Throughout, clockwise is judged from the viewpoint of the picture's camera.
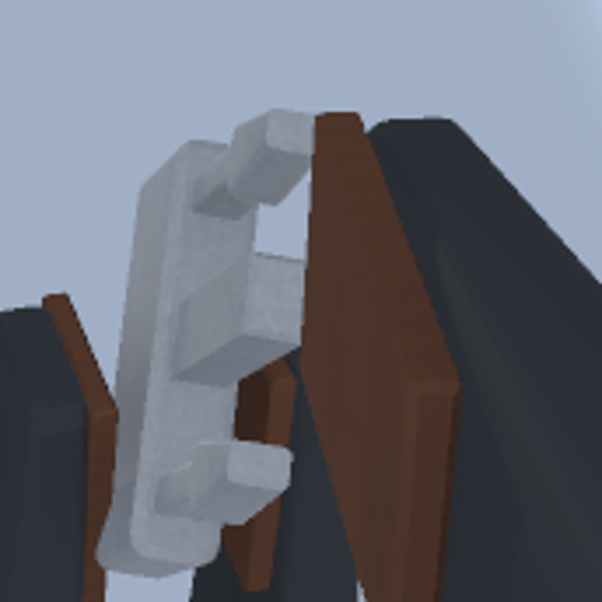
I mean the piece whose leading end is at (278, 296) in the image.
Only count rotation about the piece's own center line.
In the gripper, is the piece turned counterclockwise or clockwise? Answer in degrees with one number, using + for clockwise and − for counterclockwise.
19
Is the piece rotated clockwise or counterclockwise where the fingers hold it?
clockwise
